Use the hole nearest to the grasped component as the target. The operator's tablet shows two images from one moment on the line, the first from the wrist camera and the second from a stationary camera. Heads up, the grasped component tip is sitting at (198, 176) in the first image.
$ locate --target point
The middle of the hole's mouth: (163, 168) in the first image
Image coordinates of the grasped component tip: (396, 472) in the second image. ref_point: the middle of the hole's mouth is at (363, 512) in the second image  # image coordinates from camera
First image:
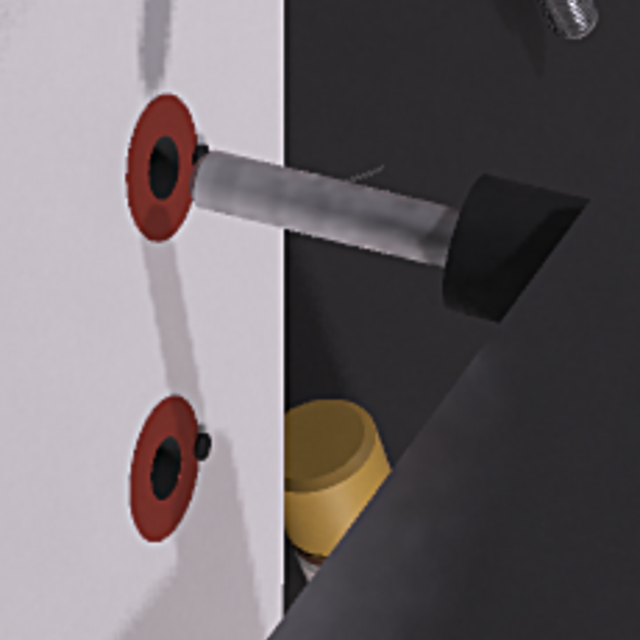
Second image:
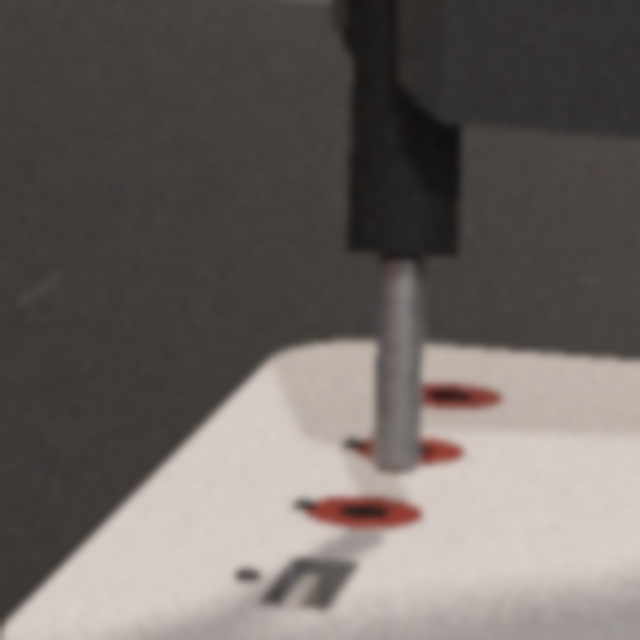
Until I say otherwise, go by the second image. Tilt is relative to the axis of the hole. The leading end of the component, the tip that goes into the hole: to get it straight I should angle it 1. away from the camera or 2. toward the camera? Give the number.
1
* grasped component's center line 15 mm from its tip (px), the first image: (423, 231)
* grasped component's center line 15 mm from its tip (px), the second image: (401, 290)
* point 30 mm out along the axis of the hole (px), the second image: (372, 156)
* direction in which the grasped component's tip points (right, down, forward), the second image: [-0.04, 0.99, -0.14]
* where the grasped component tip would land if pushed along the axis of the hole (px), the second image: (394, 515)
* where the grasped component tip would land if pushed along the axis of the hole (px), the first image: (143, 173)

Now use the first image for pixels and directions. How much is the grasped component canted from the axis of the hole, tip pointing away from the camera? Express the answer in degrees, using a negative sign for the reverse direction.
-4

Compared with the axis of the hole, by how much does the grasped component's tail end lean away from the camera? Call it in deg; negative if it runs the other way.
4
